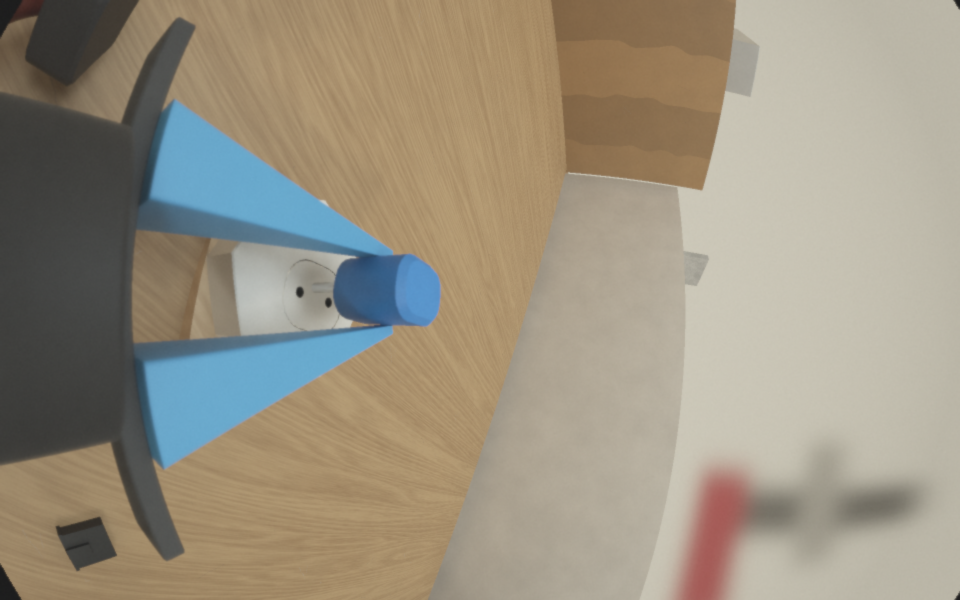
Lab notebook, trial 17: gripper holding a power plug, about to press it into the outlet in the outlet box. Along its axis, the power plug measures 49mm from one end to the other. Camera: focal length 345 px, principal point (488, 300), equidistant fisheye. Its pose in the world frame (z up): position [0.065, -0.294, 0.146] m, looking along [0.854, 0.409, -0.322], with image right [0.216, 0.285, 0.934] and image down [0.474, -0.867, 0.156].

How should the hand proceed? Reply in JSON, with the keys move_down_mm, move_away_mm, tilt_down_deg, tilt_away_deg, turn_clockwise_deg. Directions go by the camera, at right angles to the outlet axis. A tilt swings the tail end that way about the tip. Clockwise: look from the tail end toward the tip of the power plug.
{"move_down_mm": 2.0, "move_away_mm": -3.9, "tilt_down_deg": 0, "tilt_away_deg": 0, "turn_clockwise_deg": 2}
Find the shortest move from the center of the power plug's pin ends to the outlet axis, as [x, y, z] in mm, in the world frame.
[-2.4, -3.6, 0.5]
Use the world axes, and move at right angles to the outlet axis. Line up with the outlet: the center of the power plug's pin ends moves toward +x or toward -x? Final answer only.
-x
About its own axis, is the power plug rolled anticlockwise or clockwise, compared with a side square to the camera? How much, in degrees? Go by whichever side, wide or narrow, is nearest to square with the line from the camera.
Clockwise, 13.7 degrees
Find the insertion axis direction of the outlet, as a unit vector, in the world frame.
[0.04, -0.15, -0.99]
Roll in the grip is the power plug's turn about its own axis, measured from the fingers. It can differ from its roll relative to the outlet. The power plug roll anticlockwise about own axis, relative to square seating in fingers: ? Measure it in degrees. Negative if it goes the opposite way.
-11.9
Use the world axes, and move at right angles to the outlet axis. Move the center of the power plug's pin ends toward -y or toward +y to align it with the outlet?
-y
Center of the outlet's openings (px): (314, 297)
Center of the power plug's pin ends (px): (328, 292)
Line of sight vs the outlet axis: 44.3 degrees
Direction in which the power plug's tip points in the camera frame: [-0.96, 0.00, 0.29]
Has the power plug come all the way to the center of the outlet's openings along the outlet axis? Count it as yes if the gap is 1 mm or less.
No
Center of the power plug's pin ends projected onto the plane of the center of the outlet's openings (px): (320, 293)
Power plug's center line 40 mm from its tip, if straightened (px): (404, 291)
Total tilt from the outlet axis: 0.0 degrees
